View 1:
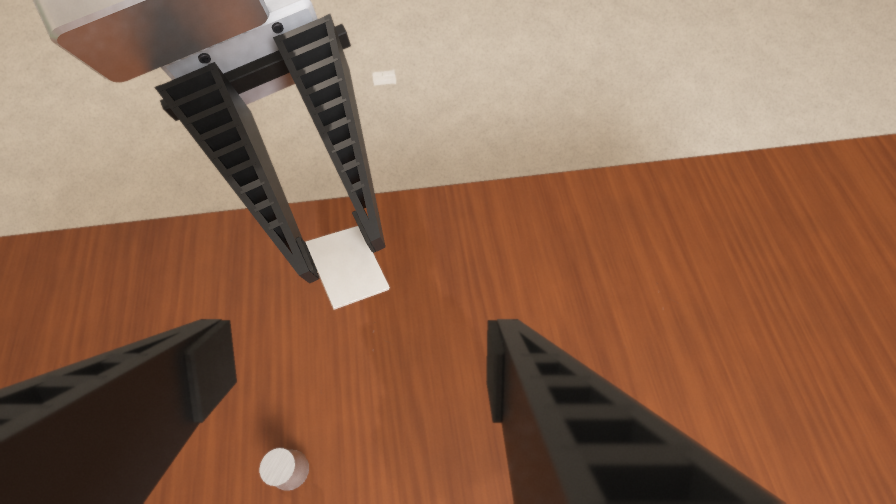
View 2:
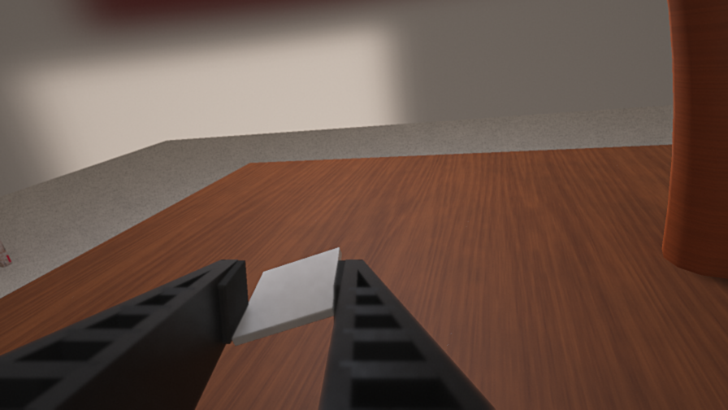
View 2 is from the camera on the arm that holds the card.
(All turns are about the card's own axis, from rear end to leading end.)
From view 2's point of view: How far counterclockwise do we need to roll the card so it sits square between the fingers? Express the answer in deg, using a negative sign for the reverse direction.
-19
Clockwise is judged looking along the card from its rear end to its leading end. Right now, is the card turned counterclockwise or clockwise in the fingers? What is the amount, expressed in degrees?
19 deg counterclockwise
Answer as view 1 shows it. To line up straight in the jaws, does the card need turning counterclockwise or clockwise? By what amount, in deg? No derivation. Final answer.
19 deg counterclockwise
